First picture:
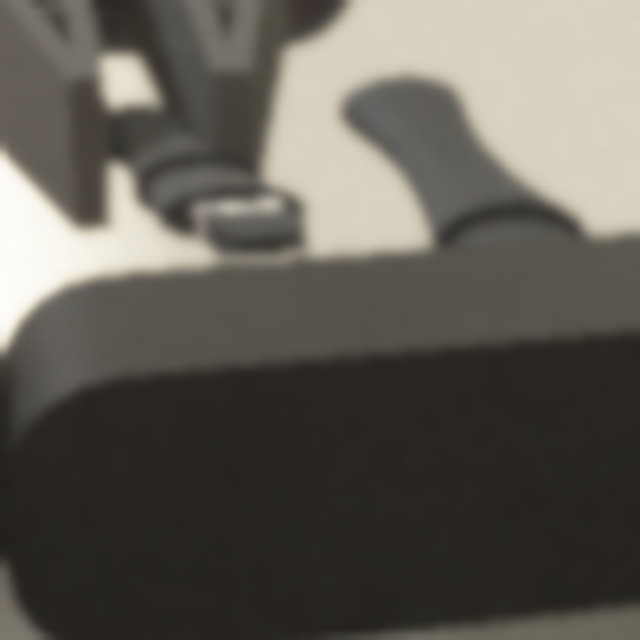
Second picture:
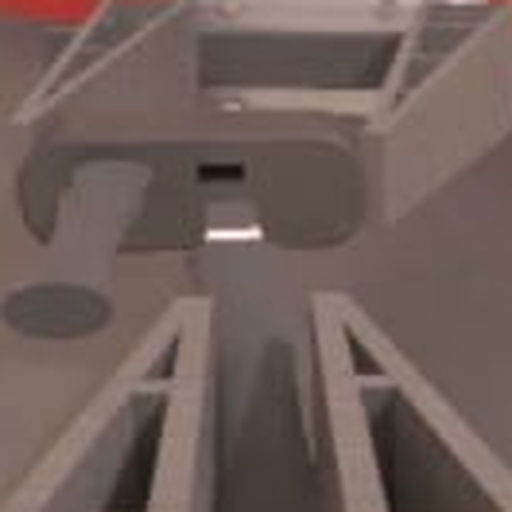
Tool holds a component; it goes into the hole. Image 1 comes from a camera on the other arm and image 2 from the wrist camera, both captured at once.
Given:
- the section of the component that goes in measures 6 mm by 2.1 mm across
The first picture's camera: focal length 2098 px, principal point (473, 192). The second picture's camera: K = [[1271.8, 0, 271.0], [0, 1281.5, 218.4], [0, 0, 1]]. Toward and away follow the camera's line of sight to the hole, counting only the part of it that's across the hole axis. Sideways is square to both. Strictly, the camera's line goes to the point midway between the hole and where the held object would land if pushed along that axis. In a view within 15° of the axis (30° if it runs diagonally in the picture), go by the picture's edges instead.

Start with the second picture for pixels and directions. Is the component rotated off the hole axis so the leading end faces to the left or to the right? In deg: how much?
4 deg left
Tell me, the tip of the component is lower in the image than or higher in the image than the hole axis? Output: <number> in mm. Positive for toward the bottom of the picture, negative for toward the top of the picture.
-0.2
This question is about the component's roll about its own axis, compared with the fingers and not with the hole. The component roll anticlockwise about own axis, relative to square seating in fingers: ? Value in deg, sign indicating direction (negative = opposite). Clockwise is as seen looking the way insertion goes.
0
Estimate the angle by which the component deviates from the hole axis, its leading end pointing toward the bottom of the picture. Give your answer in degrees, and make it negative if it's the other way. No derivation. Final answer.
-8
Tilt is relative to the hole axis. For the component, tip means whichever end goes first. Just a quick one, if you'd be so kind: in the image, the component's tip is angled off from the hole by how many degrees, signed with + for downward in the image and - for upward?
-8°
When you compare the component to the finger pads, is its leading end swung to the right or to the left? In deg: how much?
4 deg left
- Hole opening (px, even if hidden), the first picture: (334, 333)
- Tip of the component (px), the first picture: (270, 245)
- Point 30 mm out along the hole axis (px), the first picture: (265, 192)
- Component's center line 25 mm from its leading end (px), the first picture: (205, 192)
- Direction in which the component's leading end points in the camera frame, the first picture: [0.29, 0.14, -0.95]
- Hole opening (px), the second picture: (220, 173)
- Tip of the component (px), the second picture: (229, 207)
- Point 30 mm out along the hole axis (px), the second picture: (214, 240)
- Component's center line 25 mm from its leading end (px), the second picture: (242, 304)
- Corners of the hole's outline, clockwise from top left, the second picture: (196, 164), (244, 163), (245, 182), (197, 182)
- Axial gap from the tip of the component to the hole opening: 17.3 mm
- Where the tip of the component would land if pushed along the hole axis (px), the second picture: (231, 172)
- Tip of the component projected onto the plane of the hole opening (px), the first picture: (311, 333)
